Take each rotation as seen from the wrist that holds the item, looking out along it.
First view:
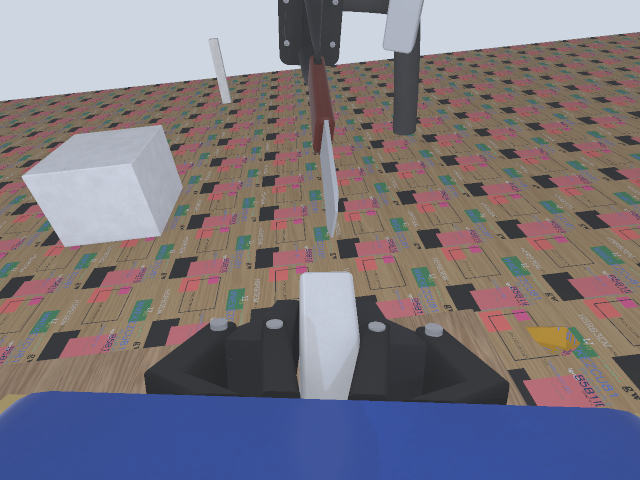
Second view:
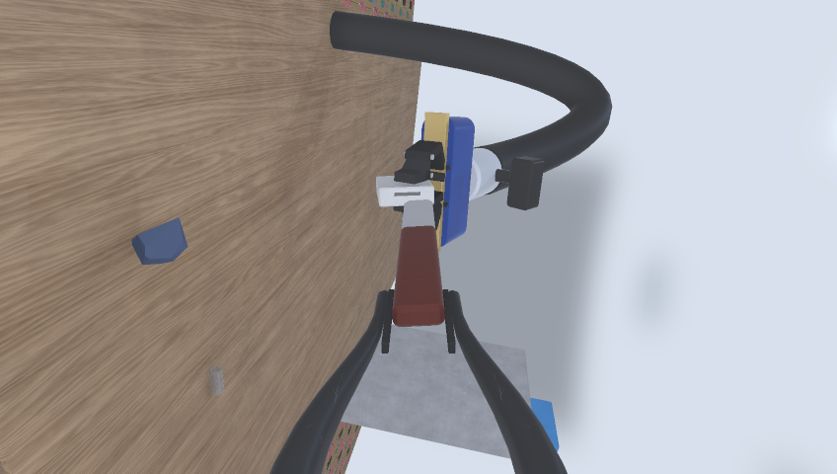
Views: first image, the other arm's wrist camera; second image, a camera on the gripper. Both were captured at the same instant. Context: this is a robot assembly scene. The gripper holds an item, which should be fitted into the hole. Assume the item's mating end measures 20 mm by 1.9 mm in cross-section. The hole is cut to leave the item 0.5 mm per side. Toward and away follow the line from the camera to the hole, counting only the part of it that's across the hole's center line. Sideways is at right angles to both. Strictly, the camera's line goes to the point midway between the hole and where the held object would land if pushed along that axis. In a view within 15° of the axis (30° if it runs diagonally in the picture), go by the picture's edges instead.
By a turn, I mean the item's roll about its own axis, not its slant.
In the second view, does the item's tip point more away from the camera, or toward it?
away
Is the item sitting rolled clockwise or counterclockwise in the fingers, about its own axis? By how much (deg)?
3 degrees counterclockwise
